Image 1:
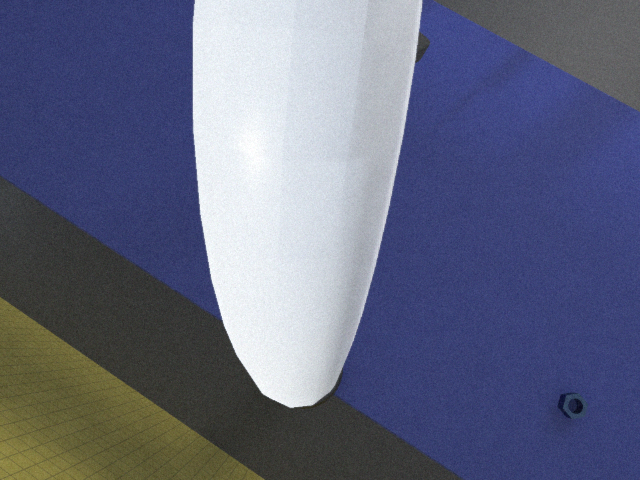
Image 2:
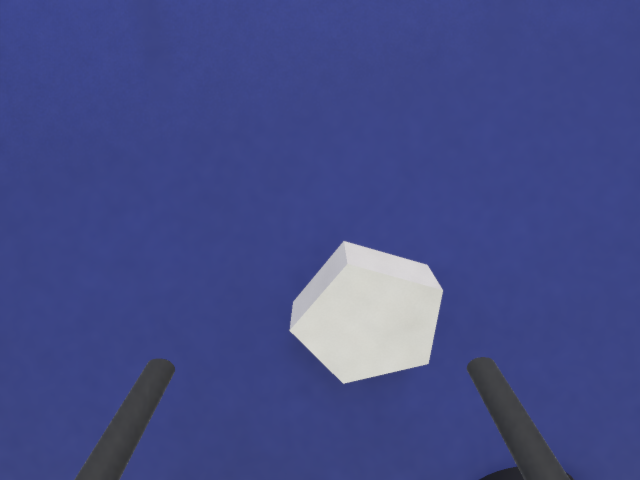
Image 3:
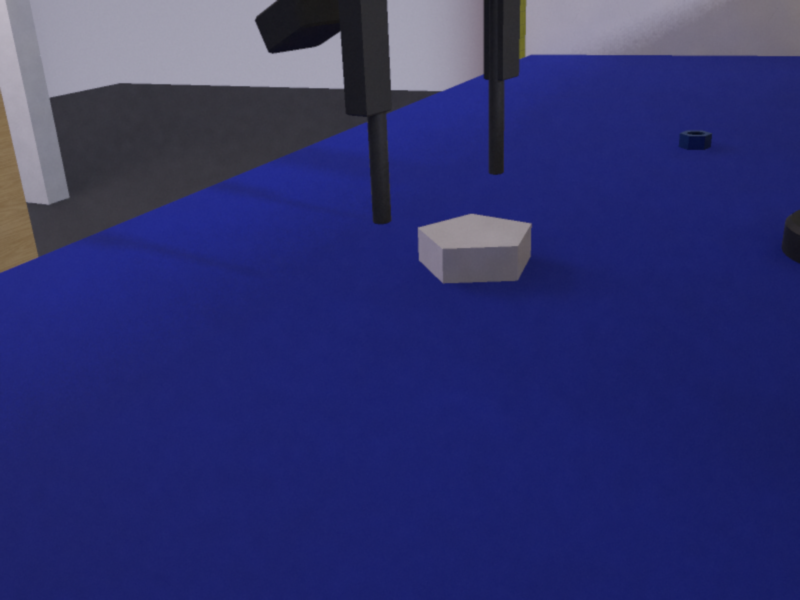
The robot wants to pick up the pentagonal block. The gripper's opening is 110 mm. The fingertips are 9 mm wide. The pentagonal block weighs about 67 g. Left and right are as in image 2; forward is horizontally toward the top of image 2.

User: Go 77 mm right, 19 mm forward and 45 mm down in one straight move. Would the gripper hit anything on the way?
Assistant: Yes
